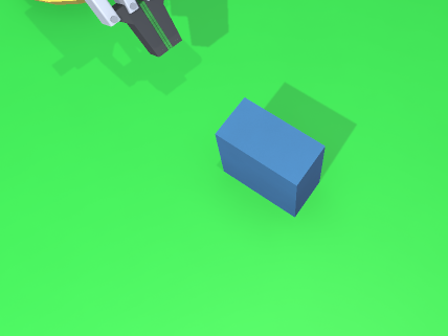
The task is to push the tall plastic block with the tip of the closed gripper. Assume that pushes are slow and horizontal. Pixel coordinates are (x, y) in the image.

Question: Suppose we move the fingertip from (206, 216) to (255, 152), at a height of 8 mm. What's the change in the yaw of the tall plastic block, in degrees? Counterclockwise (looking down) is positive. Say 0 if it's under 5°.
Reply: -57
